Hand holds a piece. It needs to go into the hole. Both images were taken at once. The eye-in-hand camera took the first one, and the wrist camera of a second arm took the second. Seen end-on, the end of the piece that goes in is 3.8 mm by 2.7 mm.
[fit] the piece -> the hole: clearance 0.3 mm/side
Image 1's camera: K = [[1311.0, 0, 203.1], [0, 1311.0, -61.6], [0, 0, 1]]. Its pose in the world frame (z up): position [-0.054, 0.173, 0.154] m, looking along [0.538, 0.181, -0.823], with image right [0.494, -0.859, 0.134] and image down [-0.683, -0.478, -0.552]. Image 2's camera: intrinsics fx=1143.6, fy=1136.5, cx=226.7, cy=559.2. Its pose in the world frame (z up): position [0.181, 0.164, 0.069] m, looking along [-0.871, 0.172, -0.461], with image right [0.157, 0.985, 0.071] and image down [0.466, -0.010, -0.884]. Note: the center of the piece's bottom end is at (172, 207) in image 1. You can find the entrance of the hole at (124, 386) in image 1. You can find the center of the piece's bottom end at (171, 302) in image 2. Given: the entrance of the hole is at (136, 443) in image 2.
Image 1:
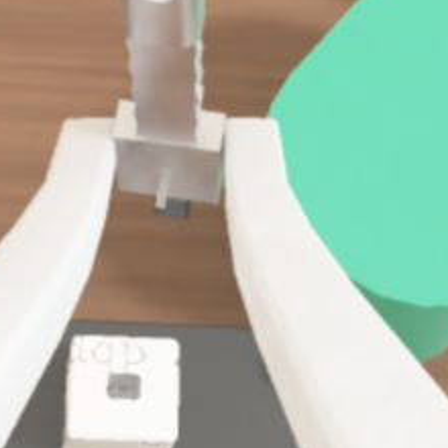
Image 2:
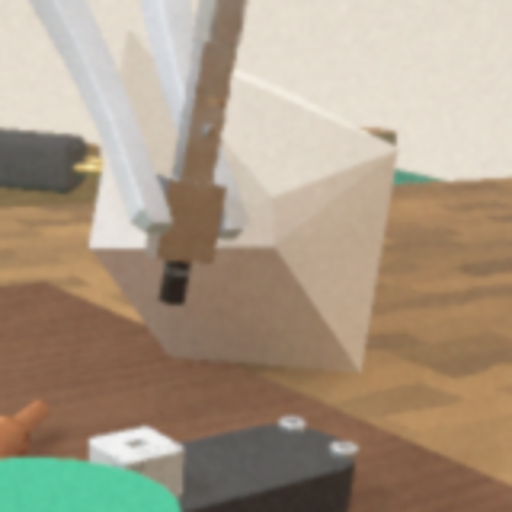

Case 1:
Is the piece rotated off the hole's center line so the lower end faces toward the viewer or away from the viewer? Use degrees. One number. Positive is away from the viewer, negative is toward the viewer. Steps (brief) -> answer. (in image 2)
If it were straight, the piece would be seen about 75° from end-on
It's seen about 79° from end-on
Its rear end leans 79 - 75 = 4° away from the viewer, so its lower end points toward the viewer
Final answer: -4
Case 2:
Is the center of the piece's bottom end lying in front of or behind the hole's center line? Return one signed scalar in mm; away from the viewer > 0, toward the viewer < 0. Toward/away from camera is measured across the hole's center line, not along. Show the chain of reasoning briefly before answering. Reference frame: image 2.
Image 2: lower end at (171, 302), hole at (136, 443)
Image 1: lower end at (172, 207), hole at (124, 386)
Let g be the gap along the axis, d the offset away from image 2's camera, and s the offset to the right in image 2
s ≈ 4.8 mm
In image 2 it looks 22.8 mm out along the axis: 0.93 g + 0.37 d = 22.8
In image 1 it looks 19.0 mm out along the axis: 0.27 g - 0.9 d + 0.34 s = 19.0
Solving: g = 28.8 mm, d = -10.7 mm
Final answer: -10.7
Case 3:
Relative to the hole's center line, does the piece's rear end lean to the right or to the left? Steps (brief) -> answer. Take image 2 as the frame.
Lower end at (171, 302)
30 mm back along its center line: (205, 106)
If it were straight, that would be at (181, 104)
The difference has a component of 24.2 px to the right
At about 6.7 px/mm, that's 24.2 / 6.7 = 3.6 mm
Its rear end leans asin(3.6 / 30) = 7° that way, so its lower end points to the left
Final answer: right
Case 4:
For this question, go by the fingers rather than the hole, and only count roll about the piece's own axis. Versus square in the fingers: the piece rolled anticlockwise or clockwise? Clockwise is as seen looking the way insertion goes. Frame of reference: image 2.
clockwise
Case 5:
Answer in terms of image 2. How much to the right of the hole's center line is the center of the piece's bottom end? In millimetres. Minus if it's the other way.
4.8
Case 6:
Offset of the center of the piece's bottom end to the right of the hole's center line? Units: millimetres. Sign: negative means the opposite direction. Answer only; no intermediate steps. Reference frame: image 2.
4.8
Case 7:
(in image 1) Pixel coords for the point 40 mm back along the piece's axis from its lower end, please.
(163, 11)
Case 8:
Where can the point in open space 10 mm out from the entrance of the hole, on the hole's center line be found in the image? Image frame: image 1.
(131, 362)
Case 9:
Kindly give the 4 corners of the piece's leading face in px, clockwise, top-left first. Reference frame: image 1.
(157, 193), (192, 197), (188, 221), (153, 216)
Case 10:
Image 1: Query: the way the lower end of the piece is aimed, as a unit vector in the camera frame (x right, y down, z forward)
[0.00, 0.58, 0.82]
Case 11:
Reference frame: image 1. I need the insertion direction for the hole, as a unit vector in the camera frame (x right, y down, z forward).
[-0.13, 0.55, 0.82]
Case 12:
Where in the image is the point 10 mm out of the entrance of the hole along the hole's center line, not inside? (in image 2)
(138, 390)
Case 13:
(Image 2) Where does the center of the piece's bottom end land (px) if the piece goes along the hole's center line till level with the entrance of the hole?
(163, 467)
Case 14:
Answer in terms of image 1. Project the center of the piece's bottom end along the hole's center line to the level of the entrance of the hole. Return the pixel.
(146, 294)
